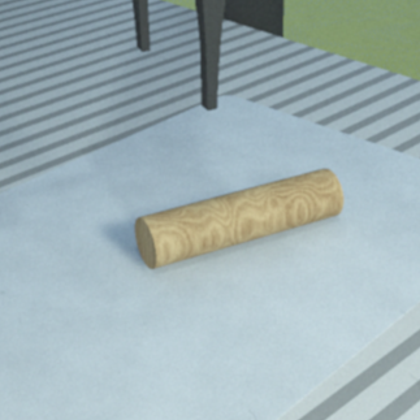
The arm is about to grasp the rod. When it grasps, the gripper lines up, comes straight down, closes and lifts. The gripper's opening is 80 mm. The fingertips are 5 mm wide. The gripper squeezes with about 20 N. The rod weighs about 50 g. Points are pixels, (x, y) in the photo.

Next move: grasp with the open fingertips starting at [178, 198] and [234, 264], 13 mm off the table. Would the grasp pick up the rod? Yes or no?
Yes
